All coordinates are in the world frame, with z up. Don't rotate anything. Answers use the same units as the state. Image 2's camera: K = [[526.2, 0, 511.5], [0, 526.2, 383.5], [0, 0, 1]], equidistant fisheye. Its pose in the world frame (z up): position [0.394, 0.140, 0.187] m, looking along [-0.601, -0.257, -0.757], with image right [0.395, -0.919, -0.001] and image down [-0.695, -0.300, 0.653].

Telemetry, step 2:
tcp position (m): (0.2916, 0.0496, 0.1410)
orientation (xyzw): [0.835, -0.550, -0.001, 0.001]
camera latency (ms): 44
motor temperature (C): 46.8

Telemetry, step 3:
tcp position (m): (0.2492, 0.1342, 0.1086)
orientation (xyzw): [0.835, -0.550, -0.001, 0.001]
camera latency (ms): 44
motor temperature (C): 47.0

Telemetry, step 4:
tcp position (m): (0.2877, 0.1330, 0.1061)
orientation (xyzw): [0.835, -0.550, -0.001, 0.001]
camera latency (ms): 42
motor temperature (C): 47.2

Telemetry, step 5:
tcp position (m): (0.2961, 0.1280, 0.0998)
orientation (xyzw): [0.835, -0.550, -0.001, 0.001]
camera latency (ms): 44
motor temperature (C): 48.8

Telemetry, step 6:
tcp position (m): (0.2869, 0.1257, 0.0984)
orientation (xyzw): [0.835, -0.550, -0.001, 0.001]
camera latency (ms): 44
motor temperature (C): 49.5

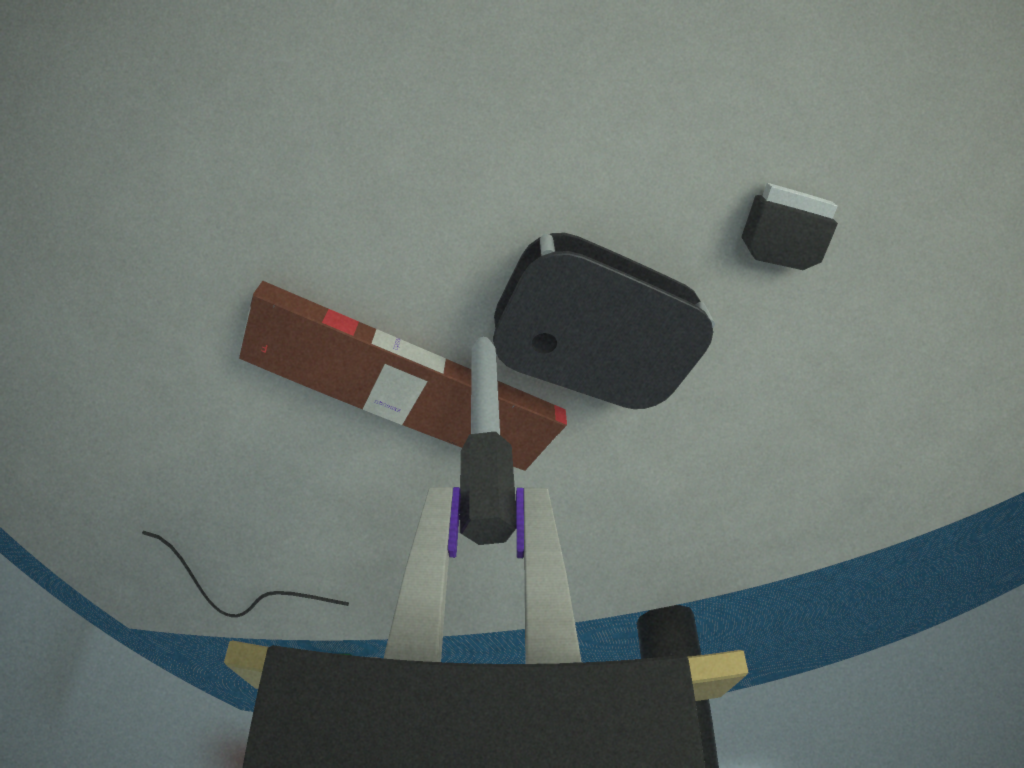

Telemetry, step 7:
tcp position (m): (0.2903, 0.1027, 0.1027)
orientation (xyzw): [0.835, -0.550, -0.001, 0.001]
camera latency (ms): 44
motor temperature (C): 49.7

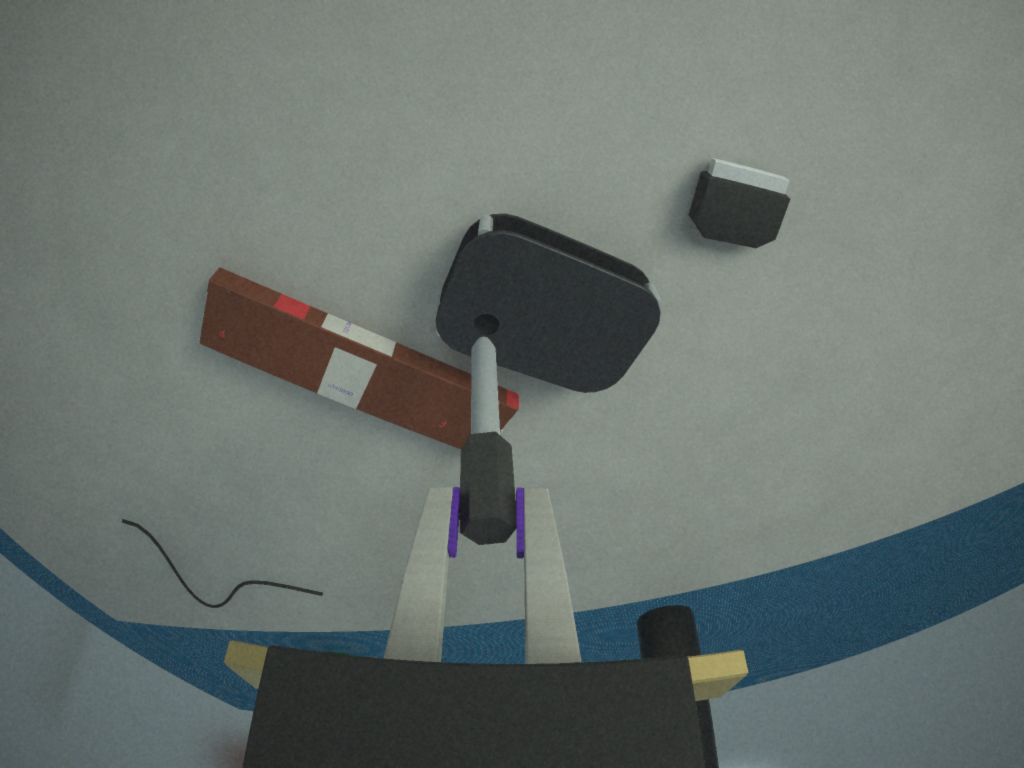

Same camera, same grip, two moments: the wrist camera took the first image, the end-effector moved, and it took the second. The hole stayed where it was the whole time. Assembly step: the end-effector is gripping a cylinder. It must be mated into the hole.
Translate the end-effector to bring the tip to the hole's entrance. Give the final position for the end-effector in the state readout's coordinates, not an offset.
(0.2867, 0.1008, 0.0856)

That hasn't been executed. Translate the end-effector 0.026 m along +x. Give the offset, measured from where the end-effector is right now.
(0.0260, 0.0000, 0.0000)

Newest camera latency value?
44 ms

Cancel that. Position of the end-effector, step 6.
(0.2869, 0.1257, 0.0984)

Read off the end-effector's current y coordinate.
0.1027
